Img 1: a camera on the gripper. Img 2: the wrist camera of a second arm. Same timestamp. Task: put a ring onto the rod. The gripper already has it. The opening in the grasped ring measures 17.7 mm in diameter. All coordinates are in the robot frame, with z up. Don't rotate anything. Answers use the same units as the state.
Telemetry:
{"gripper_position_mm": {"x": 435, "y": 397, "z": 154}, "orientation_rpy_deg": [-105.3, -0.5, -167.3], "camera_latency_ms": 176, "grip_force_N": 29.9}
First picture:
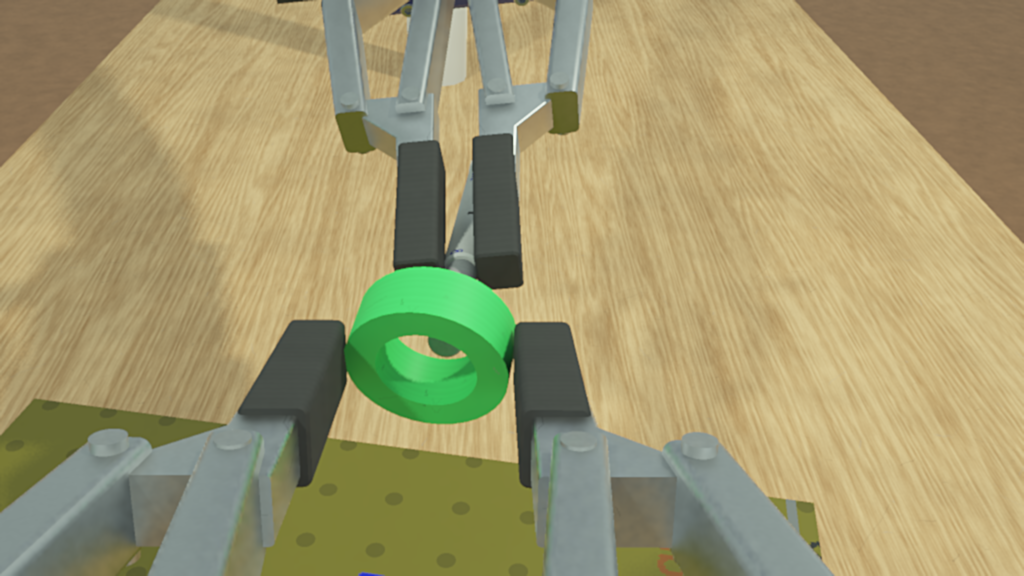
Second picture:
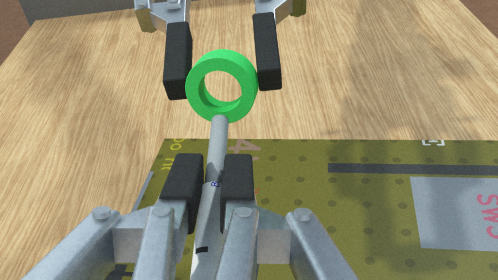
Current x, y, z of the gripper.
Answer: {"x": 435, "y": 397, "z": 154}
